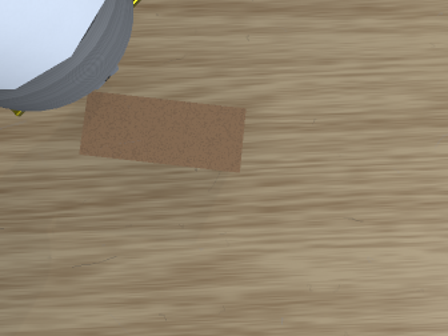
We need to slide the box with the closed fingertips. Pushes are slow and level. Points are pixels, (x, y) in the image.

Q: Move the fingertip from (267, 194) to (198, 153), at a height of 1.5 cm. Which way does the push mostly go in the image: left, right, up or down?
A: left

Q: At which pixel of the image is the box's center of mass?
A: (166, 133)

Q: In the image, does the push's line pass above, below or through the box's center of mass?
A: Through it

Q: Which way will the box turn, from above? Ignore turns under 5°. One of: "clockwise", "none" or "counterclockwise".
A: none
